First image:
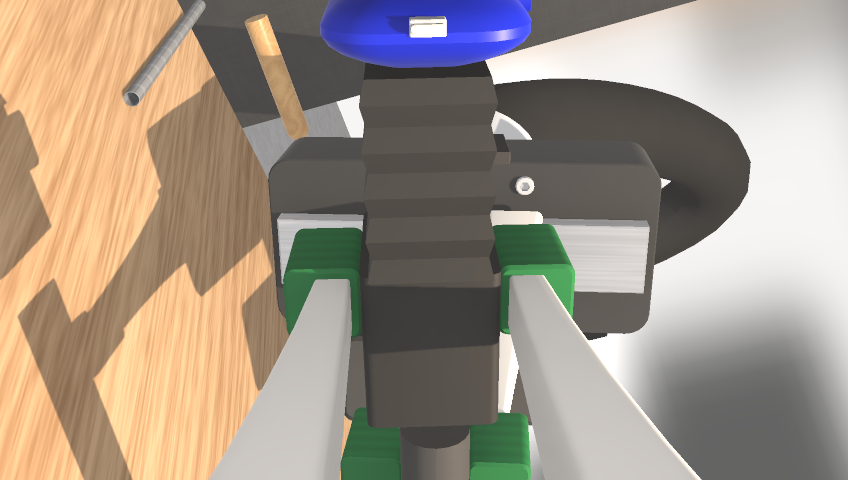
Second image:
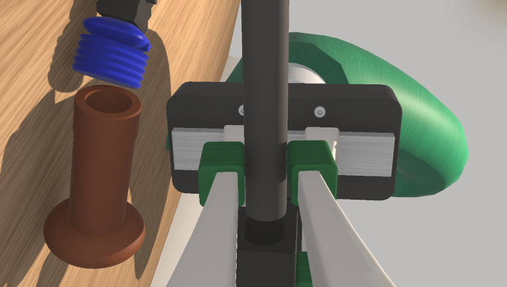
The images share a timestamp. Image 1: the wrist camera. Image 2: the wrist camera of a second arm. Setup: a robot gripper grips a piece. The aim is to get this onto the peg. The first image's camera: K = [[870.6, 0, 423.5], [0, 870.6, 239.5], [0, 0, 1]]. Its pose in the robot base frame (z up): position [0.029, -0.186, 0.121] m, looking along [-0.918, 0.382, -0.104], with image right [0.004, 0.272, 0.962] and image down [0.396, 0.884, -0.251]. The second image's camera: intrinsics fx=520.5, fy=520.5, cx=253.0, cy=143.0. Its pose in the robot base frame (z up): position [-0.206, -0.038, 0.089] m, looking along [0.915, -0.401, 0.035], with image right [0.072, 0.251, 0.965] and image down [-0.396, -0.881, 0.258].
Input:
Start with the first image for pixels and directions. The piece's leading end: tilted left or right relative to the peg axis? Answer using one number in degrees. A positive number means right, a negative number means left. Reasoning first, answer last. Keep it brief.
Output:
Leading end at (429, 382)
50 mm back along its center line: (424, 50)
If it were straight, that would be at (428, 48)
The difference has a component of 3.8 px left
At about 7.86 px/mm, that's 3.8 / 7.86 = 0.5 mm
Its rear end leans asin(0.5 / 50) = 1° that way, so its leading end points right
Answer: +1

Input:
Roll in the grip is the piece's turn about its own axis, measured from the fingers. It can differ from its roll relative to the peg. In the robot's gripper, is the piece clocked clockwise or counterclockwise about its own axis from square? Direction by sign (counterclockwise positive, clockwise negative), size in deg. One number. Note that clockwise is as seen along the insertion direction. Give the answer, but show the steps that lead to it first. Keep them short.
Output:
Across its leading end, its midline runs from (368, 384) to (490, 380)
Square in the fingers, that would run from (368, 384) to (490, 380)
So it's rolled about 0°
Answer: 0

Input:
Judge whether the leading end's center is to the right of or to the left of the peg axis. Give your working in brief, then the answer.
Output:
Leading end at (429, 382), peg at (434, 419)
Gap along the axis ≈ 7.8 mm
Pushed straight on, it lands at (430, 425)
Its miss has a component of 4.5 px left
Scale that way ≈ 6.46 px/mm
Offset = 4.5 / 6.46 = 0.7 mm
Answer: Left

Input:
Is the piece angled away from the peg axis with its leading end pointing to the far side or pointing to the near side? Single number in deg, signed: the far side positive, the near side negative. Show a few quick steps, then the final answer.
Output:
If it were straight, the piece would be seen about 57° from end-on
It's seen about 56° from end-on
Its rear end leans 57 - 56 = 1° to the near side, so its leading end points to the far side
Answer: +1

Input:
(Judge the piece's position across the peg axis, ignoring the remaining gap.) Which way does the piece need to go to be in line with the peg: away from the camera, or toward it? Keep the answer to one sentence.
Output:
It needs to go away from the camera.

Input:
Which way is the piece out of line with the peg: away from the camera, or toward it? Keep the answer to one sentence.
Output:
It is out of line toward the camera.
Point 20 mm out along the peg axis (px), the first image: (434, 305)
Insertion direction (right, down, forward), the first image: [0.01, 0.92, 0.40]
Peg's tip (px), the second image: (266, 206)
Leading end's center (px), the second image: (264, 228)
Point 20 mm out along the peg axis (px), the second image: (266, 267)
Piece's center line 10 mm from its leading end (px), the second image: (264, 257)
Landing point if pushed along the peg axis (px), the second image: (264, 204)
